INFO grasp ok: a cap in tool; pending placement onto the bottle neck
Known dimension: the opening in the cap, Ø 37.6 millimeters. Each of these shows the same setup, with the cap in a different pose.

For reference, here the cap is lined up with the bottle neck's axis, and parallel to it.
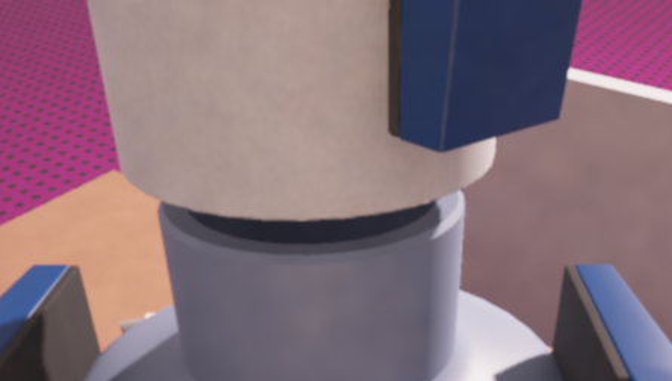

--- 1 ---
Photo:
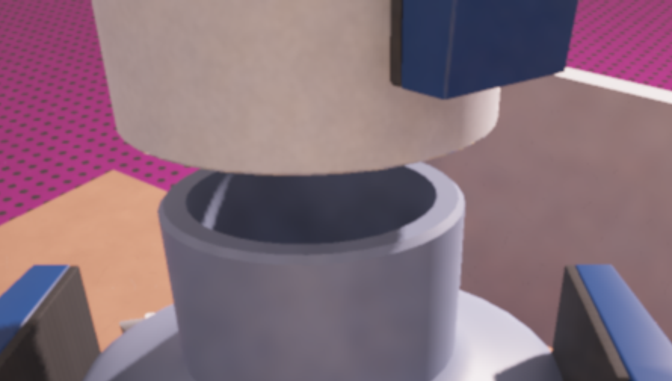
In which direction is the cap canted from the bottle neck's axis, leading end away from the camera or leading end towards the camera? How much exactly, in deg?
0°

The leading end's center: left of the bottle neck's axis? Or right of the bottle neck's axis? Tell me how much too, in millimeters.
0.2 mm right
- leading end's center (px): [310, 113]

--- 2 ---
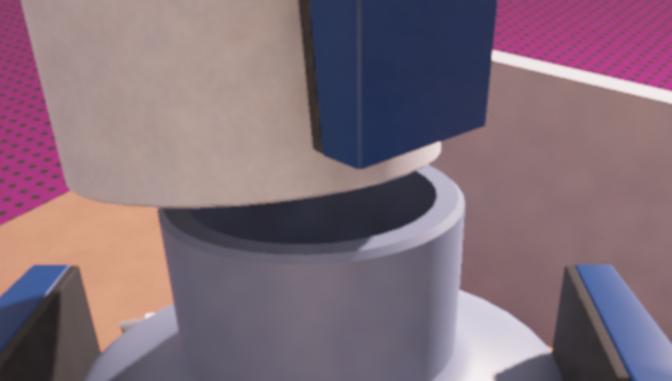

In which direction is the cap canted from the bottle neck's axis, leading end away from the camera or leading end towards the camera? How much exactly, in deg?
8° towards

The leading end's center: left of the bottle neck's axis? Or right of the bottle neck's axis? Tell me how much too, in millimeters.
5.9 mm left
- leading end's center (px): [259, 160]

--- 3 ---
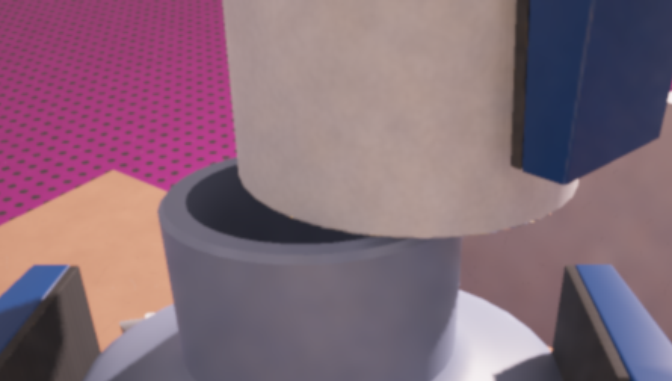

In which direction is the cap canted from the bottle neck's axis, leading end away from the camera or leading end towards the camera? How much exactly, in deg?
2° away

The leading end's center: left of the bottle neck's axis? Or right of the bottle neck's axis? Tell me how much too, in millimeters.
11.5 mm right
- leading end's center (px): [407, 167]

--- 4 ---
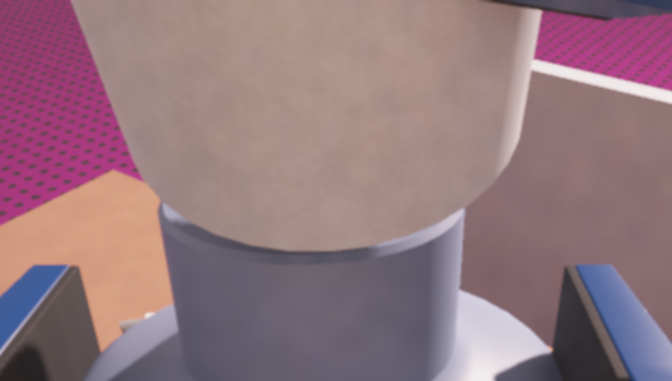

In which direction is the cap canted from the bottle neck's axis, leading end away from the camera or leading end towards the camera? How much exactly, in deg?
23° away

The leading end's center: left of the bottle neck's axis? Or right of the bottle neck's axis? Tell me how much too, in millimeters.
1.9 mm right
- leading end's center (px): [325, 106]

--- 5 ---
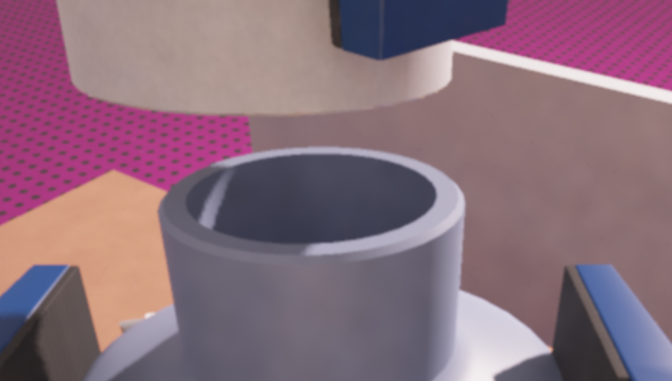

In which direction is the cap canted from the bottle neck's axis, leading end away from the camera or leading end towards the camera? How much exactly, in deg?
2° towards

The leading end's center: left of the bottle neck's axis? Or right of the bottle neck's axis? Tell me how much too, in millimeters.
4.3 mm left
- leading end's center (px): [267, 74]

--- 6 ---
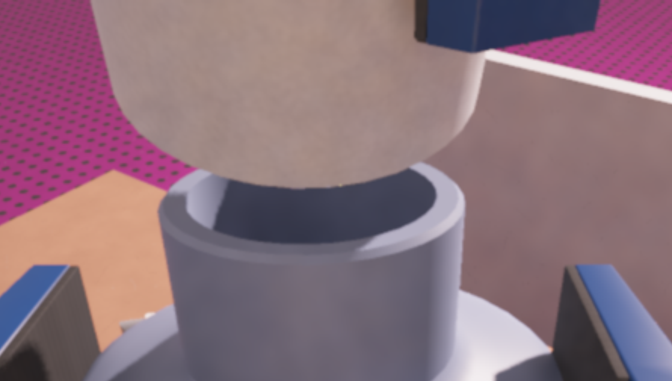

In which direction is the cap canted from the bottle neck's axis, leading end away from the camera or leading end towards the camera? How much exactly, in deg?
22° away

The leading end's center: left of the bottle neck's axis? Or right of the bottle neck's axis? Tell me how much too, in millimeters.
0.7 mm left
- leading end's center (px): [299, 67]
